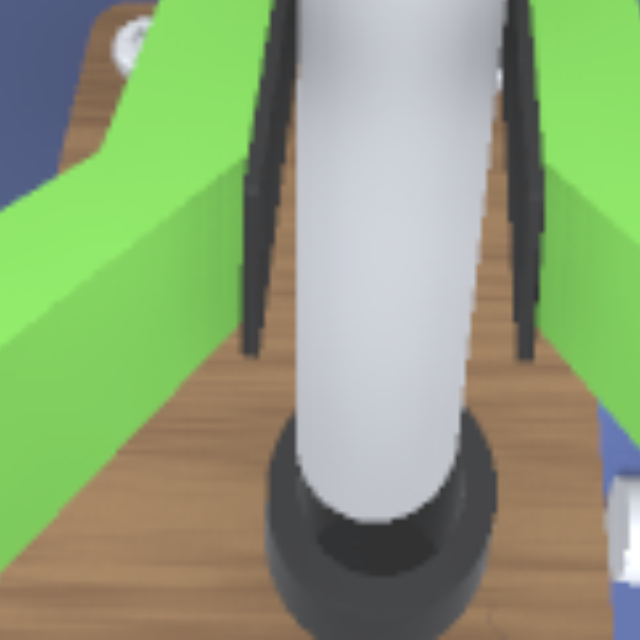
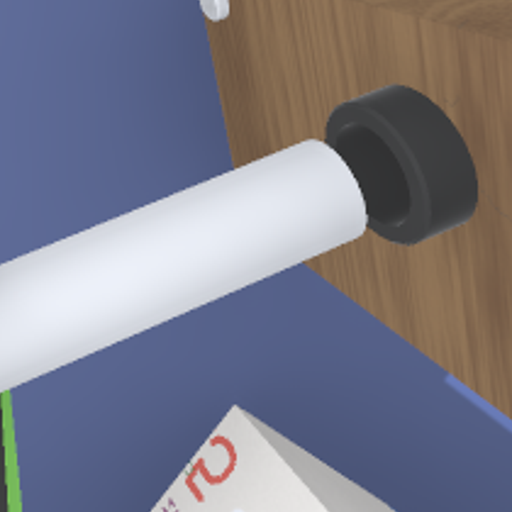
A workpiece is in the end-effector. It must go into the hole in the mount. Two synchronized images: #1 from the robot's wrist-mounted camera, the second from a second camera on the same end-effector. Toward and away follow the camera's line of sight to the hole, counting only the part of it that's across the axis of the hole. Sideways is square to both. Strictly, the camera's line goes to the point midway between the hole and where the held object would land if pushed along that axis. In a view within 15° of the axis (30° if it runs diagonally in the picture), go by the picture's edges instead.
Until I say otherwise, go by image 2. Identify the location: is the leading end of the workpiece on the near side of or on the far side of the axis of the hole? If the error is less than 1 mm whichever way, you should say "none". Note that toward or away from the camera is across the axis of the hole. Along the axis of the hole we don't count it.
far side
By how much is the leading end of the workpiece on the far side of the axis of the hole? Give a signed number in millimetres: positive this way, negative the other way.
1.4
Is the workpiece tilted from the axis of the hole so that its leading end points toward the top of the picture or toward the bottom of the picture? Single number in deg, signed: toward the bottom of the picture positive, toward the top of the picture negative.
-0.9
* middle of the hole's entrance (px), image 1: (382, 482)
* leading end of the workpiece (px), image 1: (377, 431)
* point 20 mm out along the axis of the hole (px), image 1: (398, 322)
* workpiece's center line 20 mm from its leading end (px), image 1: (386, 264)
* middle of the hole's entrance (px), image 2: (371, 174)
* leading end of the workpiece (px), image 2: (330, 188)
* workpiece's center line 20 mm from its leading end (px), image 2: (165, 258)
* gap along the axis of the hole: 4.2 mm
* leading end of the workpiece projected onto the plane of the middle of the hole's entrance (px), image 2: (363, 175)
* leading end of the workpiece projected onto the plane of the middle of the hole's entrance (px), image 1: (374, 462)
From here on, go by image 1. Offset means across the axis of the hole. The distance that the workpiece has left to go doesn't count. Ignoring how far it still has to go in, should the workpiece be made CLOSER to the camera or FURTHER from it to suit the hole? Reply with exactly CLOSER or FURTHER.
CLOSER
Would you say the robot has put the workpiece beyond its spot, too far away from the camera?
Yes
